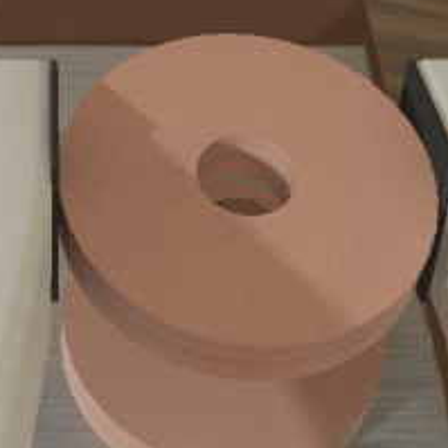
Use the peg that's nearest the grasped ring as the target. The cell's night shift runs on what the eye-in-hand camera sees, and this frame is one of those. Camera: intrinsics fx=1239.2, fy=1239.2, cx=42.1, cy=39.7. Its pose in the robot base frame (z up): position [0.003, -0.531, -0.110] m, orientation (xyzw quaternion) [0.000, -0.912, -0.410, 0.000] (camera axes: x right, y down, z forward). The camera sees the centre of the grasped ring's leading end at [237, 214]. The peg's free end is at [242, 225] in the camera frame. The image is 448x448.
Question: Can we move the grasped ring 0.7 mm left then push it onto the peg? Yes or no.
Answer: No. That move goes the wrong way. Shift the grasped ring 0.7 mm right. Then slide it straight on.
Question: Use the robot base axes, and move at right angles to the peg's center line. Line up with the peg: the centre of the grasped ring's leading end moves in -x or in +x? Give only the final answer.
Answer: -x
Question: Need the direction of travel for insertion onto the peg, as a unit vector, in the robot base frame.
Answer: [0.00, 1.00, 0.00]
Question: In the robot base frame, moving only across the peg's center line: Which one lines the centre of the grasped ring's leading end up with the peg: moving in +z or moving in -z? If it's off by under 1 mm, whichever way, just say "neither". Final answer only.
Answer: neither
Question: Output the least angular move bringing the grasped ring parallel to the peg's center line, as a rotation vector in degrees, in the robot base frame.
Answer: [0, 0, 0]
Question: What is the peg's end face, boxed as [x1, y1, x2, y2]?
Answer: [210, 198, 274, 252]
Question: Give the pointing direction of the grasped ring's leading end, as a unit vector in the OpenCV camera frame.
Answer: [0.00, 0.66, 0.75]
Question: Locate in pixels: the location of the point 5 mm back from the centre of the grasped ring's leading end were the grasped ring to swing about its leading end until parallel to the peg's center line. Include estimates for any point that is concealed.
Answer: [243, 186]
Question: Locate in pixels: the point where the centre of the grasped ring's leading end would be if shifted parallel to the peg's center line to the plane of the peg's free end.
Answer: [235, 223]
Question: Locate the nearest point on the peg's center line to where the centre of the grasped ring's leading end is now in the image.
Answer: [244, 216]
